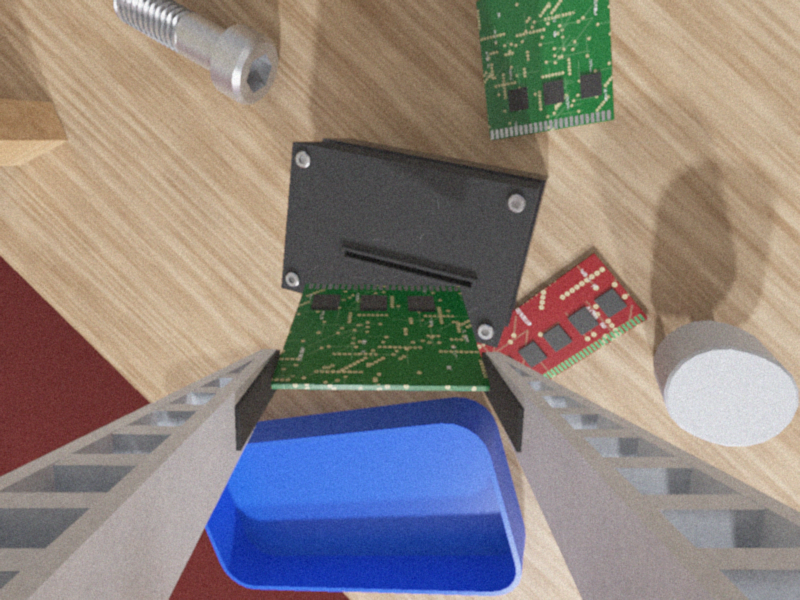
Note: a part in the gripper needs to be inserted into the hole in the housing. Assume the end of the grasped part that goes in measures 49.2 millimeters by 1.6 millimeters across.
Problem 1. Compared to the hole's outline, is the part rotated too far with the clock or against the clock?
against
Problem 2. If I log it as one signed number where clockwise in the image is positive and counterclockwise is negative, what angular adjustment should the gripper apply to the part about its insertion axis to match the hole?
7°
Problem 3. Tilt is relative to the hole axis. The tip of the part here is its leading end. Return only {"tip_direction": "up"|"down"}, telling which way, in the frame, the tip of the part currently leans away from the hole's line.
{"tip_direction": "up"}
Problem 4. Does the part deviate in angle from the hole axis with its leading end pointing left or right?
Left
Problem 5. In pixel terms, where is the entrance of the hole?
[405, 268]
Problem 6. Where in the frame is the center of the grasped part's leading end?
[382, 286]
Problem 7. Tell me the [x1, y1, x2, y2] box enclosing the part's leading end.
[307, 283, 457, 290]
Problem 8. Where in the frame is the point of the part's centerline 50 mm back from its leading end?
[381, 377]
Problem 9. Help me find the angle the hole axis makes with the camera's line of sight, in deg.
22 degrees
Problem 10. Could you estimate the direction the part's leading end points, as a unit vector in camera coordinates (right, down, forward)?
[-0.02, -0.44, 0.90]
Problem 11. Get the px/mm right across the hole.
2.6
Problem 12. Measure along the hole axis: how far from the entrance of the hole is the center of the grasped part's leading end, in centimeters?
2.52 cm
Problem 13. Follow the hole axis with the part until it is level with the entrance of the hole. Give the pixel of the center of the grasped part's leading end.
[406, 268]
